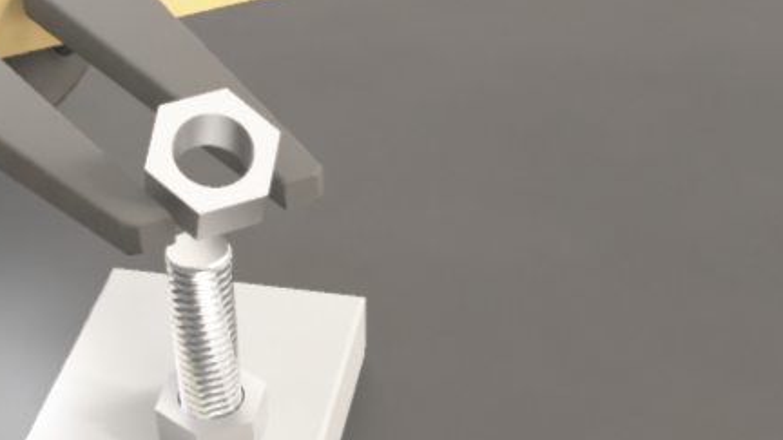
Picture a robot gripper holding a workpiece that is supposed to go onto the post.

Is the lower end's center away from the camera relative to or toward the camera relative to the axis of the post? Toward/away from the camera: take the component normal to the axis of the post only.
Toward
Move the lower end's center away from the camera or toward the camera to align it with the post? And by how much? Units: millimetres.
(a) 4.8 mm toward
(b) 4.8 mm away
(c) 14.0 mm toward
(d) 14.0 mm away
b
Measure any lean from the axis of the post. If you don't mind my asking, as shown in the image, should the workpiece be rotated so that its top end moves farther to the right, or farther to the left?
Its top end should move 5° farther to the left.
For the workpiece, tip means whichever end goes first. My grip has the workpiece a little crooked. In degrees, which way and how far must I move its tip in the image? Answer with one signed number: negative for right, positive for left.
-5°
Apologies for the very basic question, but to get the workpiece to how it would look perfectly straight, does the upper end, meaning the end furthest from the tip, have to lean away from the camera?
Yes
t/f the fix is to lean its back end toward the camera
false
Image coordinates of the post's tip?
[197, 248]
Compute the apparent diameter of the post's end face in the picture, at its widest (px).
66 px
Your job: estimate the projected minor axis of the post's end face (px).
39 px
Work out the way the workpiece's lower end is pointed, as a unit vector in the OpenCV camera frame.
[-0.12, 0.27, 0.95]
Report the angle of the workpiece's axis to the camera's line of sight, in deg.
28°
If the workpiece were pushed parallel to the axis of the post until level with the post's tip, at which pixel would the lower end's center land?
[216, 267]
